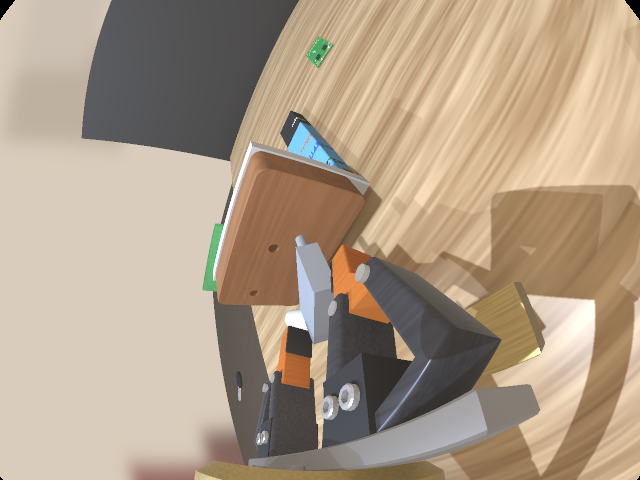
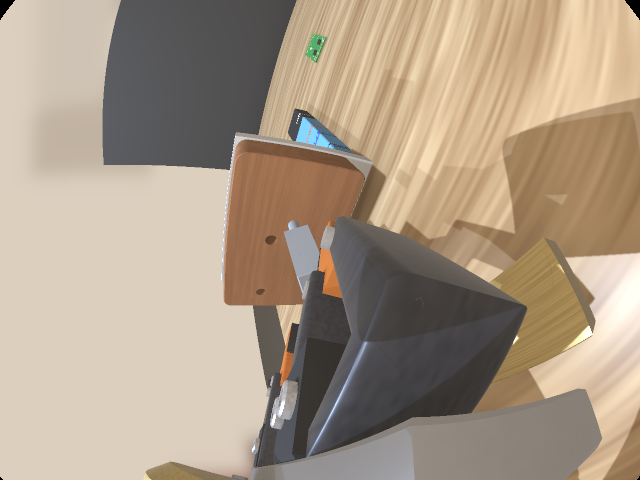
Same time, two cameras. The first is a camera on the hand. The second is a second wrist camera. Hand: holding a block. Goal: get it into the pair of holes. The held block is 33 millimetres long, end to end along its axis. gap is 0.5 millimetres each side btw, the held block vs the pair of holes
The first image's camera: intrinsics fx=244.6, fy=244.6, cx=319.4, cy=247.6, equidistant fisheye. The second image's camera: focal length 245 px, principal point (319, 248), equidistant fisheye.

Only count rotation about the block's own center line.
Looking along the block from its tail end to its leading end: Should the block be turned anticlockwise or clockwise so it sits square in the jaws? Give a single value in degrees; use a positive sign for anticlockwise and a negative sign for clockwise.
-26

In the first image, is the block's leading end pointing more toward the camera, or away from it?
Away
